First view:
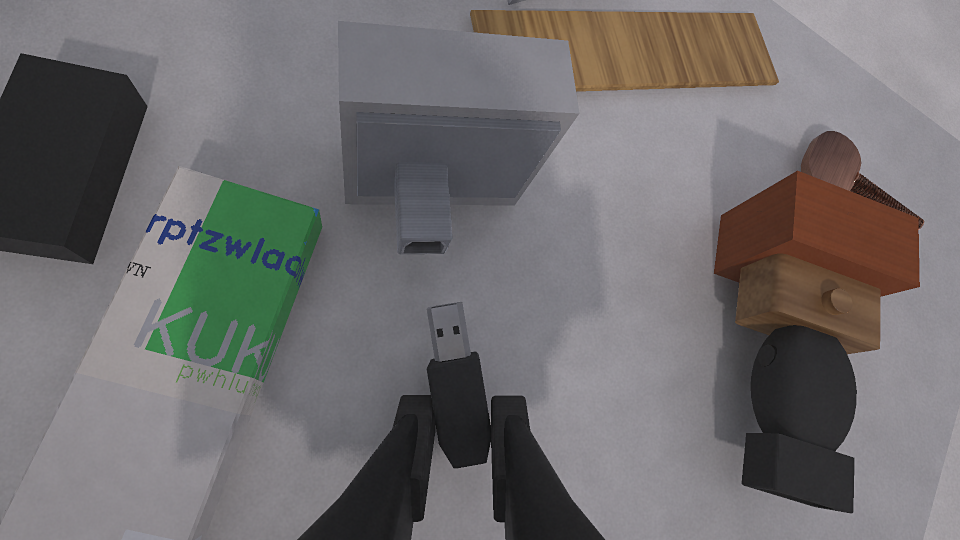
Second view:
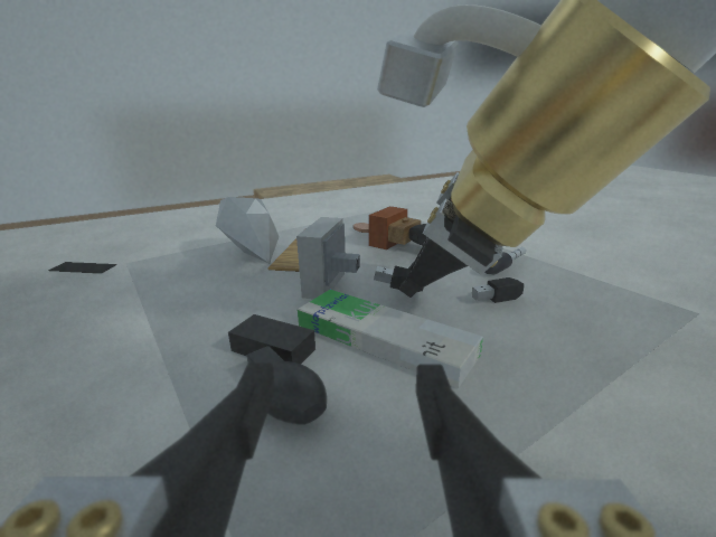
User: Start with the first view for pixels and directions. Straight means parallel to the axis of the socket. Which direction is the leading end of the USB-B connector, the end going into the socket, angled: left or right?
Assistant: left

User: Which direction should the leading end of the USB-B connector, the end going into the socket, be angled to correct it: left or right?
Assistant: right

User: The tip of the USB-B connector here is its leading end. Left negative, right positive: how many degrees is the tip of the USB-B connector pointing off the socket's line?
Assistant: -5.6°

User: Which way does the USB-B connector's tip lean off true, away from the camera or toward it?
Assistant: Toward

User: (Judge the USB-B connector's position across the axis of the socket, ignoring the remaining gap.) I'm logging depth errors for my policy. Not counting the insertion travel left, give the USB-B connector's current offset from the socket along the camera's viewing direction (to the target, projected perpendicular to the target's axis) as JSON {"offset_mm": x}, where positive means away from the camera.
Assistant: {"offset_mm": 8.1}

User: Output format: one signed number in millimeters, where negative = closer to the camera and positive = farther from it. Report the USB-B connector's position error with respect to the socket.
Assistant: 8.1

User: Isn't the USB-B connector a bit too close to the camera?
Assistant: No

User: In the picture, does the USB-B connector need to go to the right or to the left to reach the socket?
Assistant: It needs to go to the left.

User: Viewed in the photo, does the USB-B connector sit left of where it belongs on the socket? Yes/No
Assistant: No

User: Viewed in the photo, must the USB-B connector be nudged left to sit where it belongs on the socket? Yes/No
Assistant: Yes
